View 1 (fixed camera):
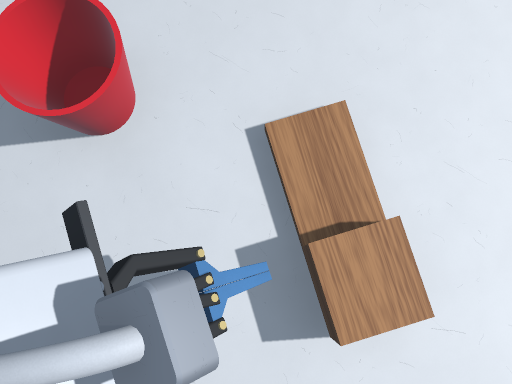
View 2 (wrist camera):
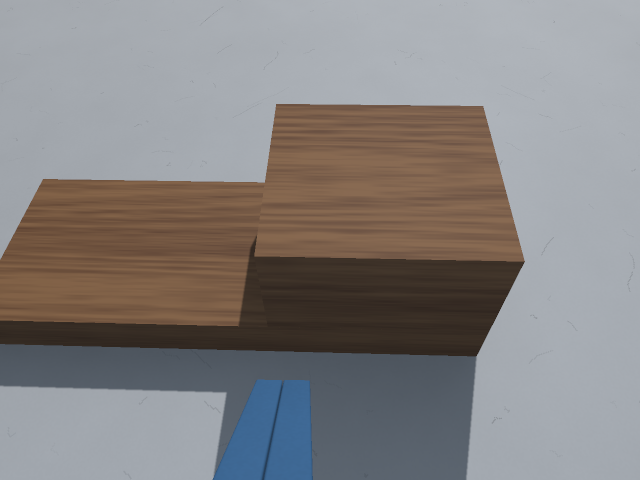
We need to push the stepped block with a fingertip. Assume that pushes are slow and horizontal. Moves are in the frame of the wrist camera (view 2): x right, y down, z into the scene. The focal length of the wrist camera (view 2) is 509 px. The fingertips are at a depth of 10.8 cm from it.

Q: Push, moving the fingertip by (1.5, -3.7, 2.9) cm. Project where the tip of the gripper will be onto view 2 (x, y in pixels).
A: (348, 245)

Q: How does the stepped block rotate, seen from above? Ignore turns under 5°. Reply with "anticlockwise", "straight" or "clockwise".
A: anticlockwise

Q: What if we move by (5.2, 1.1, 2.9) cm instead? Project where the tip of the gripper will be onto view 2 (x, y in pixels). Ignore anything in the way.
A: (483, 422)

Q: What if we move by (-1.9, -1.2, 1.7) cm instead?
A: (209, 347)

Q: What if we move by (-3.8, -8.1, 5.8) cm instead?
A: (180, 107)

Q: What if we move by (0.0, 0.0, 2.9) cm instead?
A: (291, 381)

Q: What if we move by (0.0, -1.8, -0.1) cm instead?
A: (283, 336)
